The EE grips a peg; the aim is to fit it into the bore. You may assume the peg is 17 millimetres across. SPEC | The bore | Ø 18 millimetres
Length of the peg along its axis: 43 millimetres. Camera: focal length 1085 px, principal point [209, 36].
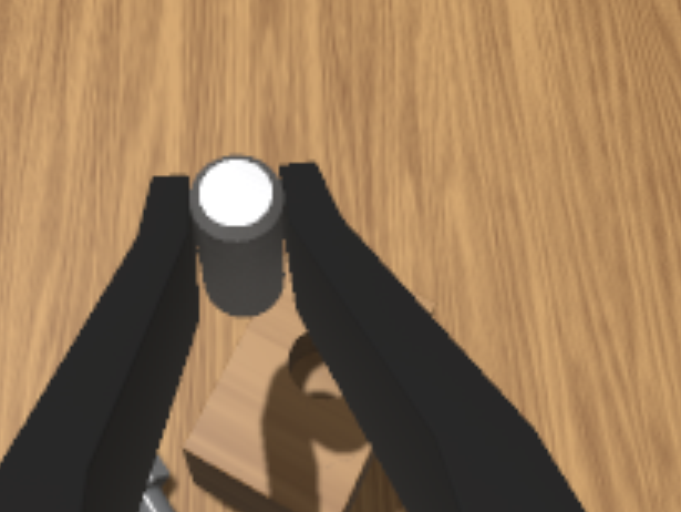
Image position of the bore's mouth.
[323, 363]

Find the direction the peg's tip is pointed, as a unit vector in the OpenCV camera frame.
[0.06, 0.55, 0.83]

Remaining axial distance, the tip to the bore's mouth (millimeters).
Hard to tell at this size: roughly 31 to 60 mm. A closer look would help.

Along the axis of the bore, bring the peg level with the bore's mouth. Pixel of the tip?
[252, 360]

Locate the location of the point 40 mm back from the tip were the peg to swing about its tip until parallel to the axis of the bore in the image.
[236, 200]

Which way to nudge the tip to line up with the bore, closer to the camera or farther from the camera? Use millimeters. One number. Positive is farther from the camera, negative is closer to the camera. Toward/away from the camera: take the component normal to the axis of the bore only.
-0.3
